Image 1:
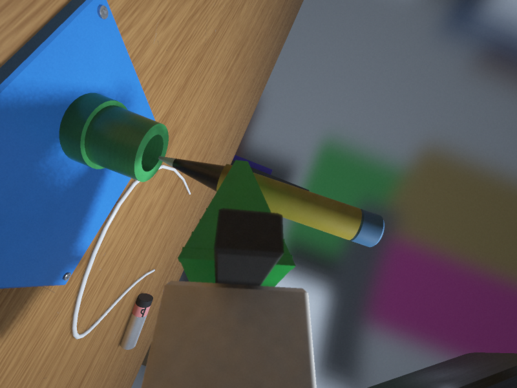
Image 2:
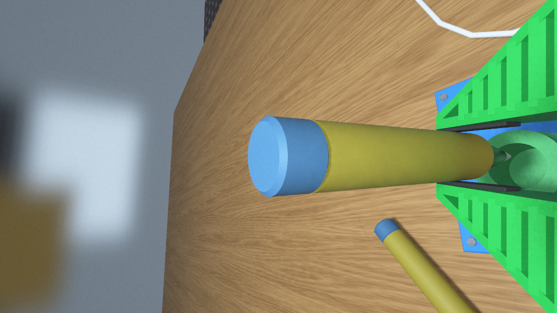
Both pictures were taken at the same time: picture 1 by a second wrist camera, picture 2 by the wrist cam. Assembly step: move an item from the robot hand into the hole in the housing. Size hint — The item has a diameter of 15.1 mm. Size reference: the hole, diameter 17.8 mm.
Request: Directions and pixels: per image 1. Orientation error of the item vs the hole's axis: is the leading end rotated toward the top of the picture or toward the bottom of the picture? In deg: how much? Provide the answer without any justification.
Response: 3 degrees down
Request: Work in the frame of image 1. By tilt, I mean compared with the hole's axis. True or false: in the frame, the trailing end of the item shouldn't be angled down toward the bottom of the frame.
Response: False
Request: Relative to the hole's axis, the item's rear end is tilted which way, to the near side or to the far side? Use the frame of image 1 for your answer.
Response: near side
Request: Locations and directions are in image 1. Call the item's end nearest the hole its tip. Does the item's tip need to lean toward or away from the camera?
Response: It needs to lean toward the camera.
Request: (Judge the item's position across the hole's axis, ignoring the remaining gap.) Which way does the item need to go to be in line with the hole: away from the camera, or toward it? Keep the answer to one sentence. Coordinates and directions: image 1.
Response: It needs to go toward the camera.
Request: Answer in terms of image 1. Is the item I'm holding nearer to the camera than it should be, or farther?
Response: It's farther than it should be.
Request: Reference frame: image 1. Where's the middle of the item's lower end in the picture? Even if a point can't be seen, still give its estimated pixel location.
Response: (159, 157)
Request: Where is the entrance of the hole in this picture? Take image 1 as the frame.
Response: (153, 153)
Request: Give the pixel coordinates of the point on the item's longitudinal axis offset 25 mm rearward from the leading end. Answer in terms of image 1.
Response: (209, 174)
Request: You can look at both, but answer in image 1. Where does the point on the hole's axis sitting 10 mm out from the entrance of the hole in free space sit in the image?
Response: (173, 161)
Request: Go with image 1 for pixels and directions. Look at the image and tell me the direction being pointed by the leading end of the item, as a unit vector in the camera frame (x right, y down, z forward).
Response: [-0.95, -0.32, 0.05]
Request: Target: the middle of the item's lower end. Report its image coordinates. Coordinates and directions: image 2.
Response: (508, 156)
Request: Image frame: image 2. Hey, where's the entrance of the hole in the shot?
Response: (515, 166)
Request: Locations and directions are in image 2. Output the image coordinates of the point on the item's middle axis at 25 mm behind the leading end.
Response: (476, 156)
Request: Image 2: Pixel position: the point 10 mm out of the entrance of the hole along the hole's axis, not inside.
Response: (503, 164)
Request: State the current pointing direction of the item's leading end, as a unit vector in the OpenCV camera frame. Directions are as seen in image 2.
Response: [0.87, 0.00, 0.50]
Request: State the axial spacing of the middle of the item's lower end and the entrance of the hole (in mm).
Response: 2
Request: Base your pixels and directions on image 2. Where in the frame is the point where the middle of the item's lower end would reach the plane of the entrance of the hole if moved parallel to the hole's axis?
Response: (510, 156)
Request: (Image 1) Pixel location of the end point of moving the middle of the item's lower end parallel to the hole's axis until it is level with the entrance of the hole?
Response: (155, 156)
